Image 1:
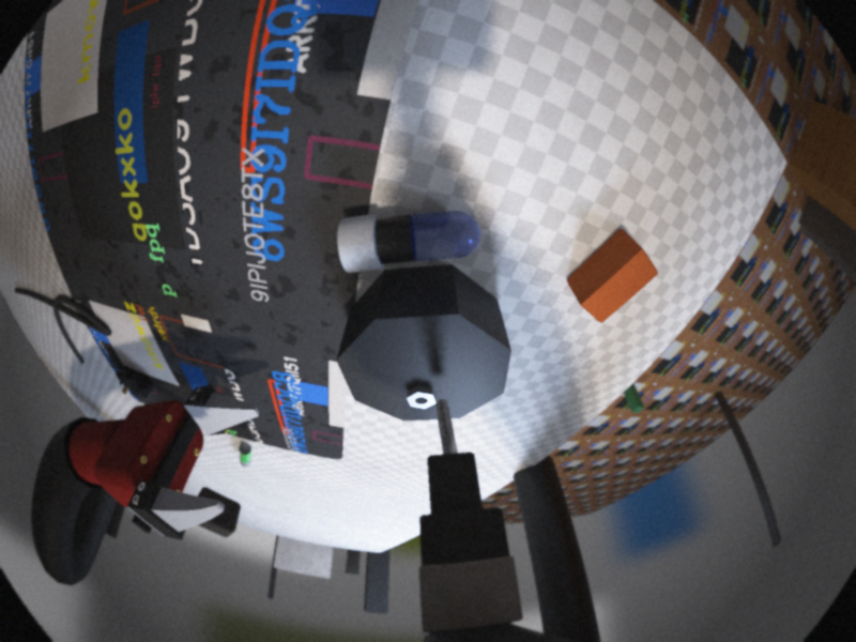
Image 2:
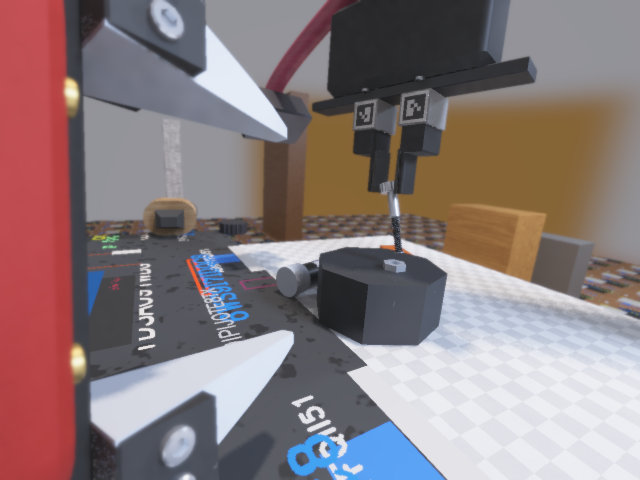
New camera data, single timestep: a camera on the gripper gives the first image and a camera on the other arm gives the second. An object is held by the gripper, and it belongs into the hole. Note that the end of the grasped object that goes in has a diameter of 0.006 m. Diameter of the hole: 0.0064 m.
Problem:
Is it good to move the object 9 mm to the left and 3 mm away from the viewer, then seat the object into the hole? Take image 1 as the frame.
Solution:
No. Tilt the object's tail end 4 degrees to the left and 18 degrees away from the viewer, pivoting on its tip. Then make that move, and slide it straight in.
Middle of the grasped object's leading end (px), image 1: [441, 403]
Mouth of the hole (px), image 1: [421, 400]
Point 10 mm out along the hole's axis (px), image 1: [421, 419]
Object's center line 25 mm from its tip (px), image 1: [448, 444]
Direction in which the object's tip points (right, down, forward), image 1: [-0.07, -0.40, 0.91]
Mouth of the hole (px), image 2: [394, 262]
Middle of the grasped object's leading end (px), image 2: [399, 252]
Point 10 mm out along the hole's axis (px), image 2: [396, 246]
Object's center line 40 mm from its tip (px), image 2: [391, 187]
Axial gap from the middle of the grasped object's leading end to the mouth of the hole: 4 mm
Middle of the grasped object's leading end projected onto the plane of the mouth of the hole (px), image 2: [398, 258]
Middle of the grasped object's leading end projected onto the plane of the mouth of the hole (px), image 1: [441, 396]

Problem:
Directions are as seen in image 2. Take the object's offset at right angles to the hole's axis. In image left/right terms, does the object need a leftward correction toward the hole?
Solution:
Yes

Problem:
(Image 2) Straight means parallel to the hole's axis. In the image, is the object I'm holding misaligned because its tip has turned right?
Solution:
Yes

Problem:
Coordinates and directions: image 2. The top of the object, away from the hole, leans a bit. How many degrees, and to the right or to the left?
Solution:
13° to the left
